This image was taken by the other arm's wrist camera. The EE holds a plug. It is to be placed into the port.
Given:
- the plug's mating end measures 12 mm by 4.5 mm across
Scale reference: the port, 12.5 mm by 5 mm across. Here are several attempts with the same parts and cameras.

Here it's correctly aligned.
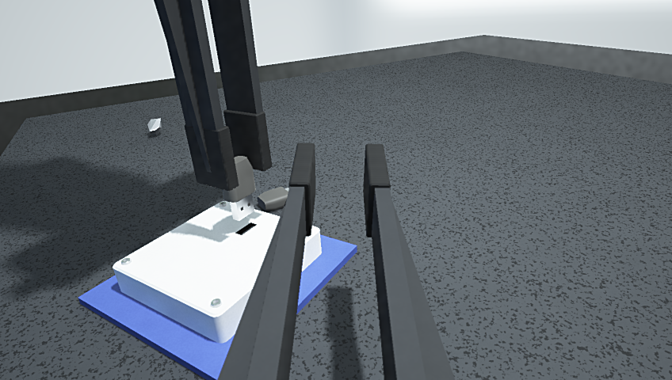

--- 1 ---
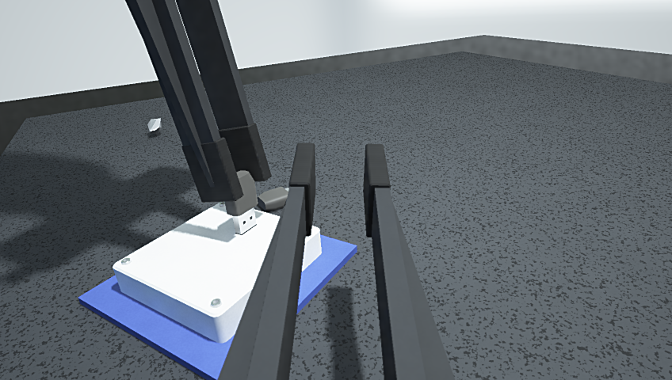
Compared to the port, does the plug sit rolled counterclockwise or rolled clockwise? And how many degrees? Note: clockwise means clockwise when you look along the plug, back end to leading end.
0°
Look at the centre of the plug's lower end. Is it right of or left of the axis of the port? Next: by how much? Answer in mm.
Left, 0.1 mm
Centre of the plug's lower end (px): [246, 228]
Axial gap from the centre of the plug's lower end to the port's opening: 0.2 mm

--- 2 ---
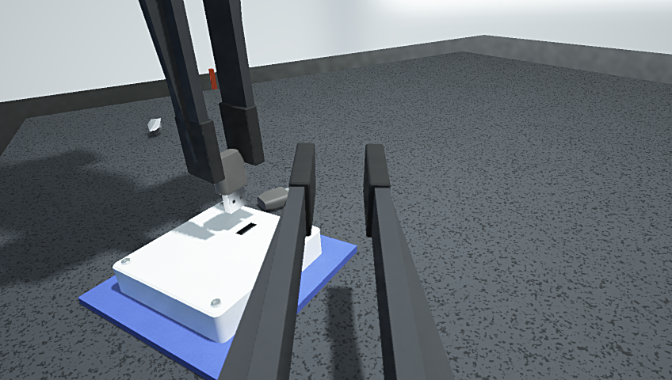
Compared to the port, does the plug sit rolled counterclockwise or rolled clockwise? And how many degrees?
Clockwise, 1°
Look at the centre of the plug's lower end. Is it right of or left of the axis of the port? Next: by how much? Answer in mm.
Left, 3.2 mm
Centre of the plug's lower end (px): [236, 208]
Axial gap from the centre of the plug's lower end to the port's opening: 11.7 mm

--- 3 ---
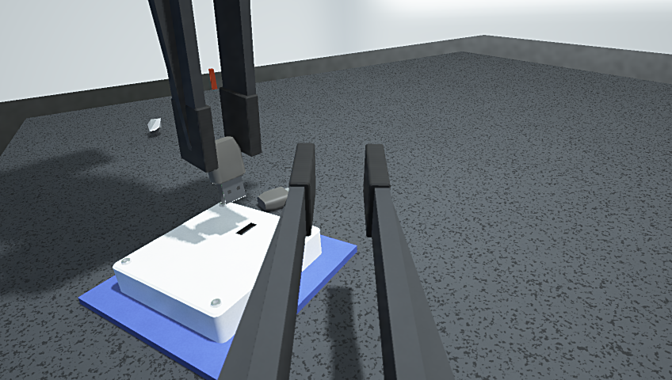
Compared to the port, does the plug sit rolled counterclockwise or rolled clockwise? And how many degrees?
Clockwise, 12°
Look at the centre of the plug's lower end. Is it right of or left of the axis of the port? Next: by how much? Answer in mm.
Left, 3.5 mm
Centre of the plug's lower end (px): [234, 199]
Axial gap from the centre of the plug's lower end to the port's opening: 20.4 mm
